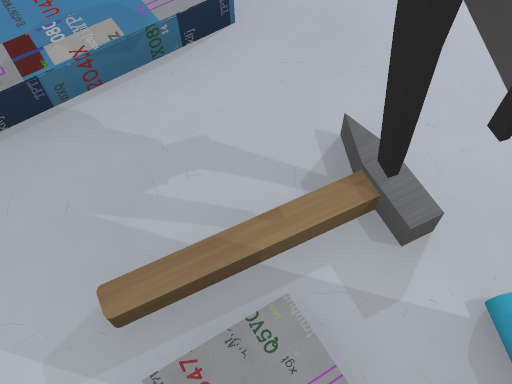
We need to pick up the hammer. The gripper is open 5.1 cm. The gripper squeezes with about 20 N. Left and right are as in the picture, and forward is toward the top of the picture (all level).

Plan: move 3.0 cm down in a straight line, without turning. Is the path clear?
Yes
